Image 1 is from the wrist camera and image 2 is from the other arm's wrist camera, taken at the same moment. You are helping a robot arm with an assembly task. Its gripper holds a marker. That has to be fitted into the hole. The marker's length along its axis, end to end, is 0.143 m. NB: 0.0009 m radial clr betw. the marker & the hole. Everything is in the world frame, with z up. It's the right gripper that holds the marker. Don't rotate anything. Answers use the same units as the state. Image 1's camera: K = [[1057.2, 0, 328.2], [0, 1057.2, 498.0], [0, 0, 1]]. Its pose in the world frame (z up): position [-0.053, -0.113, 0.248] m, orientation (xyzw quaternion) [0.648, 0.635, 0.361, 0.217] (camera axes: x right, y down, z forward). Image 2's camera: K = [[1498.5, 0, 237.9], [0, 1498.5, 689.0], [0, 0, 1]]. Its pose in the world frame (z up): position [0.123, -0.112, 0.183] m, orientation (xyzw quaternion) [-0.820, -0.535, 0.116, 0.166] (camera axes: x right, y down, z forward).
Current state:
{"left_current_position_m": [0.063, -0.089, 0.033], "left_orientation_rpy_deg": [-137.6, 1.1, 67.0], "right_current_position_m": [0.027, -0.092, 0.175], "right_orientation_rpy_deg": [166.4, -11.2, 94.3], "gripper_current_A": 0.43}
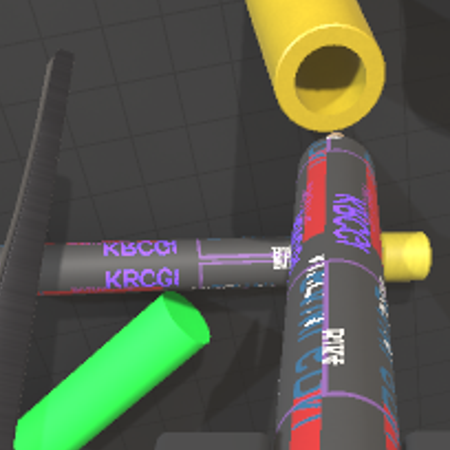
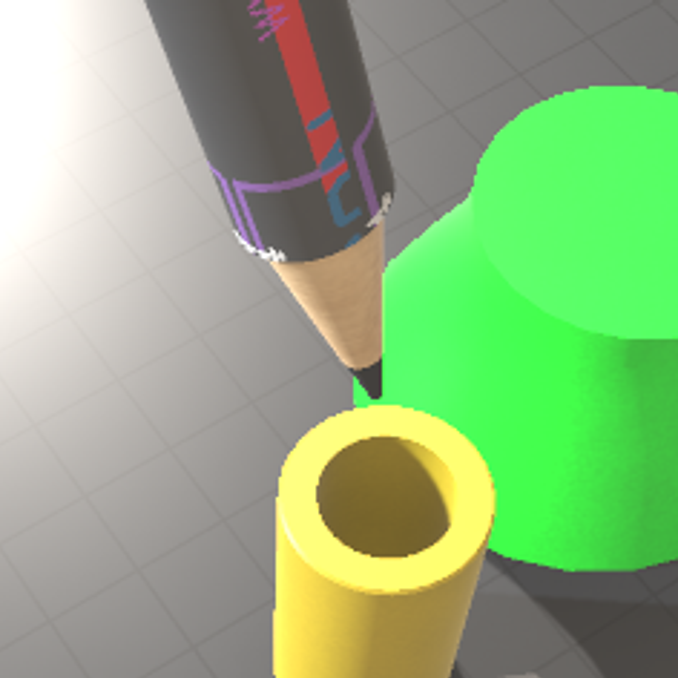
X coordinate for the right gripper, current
0.027 m
